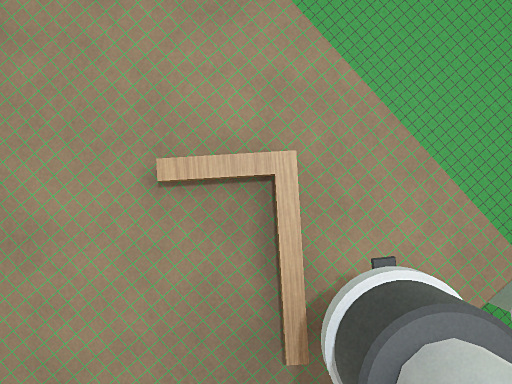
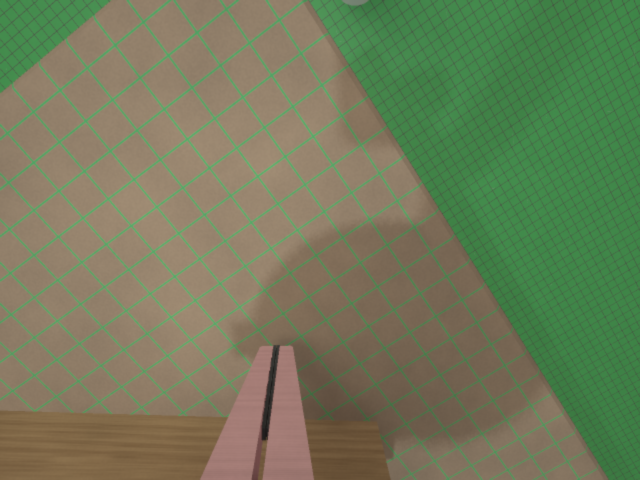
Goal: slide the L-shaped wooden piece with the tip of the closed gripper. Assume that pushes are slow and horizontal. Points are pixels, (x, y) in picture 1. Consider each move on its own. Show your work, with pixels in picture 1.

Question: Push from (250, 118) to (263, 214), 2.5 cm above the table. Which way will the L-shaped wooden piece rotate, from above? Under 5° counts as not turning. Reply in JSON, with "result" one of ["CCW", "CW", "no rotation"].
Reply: Center of mass: (264, 224)
Looking along the push, its line passes 0.1 cm left of the center of mass.
That leaves almost no lever to turn it.
Answer: {"result": "no rotation"}

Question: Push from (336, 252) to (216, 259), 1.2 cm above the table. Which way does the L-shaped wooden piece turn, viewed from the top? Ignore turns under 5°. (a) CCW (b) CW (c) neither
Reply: Center of mass: (264, 224)
Looking along the push, its line passes 2.5 cm left of the center of mass.
Pushing on the left turns it clockwise.
Answer: b

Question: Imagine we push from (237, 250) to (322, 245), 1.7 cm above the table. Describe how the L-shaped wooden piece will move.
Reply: Center of mass: (264, 224)
Looking along the push, its line passes 1.9 cm right of the center of mass.
Pushing on the right turns it counterclockwise.
Answer: It slides, and turns counterclockwise by about 15° (seen from above).
